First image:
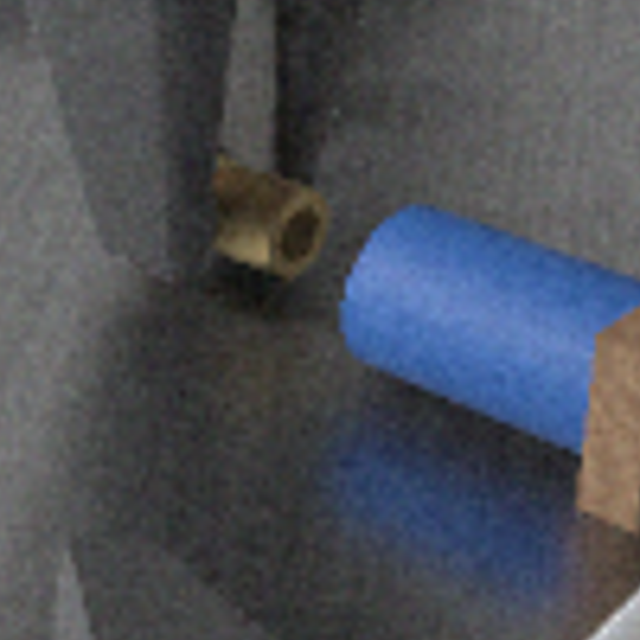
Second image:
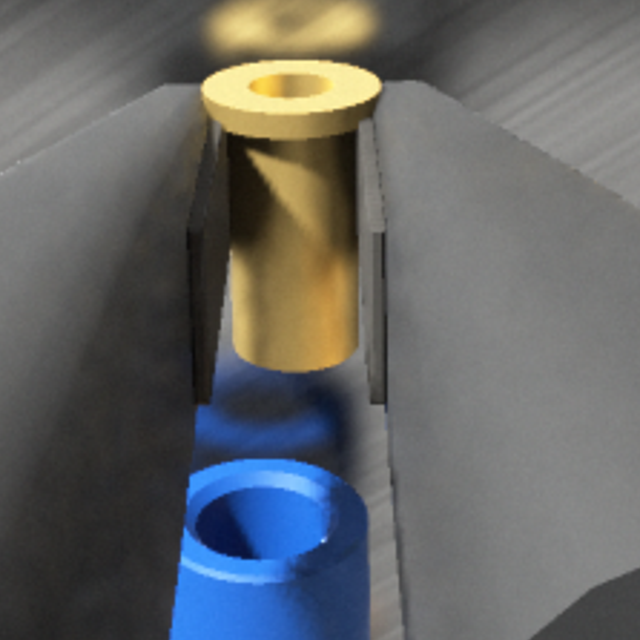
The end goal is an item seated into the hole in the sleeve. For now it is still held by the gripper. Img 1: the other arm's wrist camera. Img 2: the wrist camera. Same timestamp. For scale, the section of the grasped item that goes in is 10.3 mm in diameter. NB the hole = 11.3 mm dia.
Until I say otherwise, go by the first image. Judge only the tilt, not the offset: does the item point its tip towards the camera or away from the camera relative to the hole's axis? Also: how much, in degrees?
0°
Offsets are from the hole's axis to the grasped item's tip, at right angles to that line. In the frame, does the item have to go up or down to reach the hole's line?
It has to go down in the frame.
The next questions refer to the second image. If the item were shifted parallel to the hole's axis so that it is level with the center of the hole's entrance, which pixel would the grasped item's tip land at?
(299, 508)
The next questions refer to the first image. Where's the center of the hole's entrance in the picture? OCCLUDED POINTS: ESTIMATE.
(394, 283)
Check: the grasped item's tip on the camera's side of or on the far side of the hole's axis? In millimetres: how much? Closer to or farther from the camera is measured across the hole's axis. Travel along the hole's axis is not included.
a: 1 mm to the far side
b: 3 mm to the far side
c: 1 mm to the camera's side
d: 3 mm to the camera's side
b
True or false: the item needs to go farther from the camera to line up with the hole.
False
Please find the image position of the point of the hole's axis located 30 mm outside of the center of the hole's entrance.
(184, 200)
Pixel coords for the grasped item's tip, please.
(299, 234)
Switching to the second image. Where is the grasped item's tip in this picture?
(295, 341)
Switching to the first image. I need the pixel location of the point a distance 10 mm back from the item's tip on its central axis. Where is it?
(231, 208)
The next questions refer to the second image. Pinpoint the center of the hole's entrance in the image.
(261, 513)
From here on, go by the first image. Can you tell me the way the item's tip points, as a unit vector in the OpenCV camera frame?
[0.62, 0.37, -0.69]
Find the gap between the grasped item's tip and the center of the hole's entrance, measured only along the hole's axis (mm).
16 mm
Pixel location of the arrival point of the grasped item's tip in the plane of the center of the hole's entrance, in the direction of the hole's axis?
(413, 278)
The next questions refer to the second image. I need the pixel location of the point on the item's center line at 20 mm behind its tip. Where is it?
(291, 110)
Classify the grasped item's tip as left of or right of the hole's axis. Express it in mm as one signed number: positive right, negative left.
3
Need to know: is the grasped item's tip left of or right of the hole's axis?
Right
